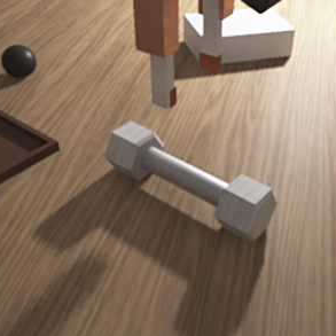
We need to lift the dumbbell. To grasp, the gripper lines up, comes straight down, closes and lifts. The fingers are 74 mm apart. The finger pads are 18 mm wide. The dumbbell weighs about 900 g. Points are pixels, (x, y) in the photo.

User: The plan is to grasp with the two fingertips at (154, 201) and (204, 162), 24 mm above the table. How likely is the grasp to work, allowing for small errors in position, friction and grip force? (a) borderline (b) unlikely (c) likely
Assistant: a
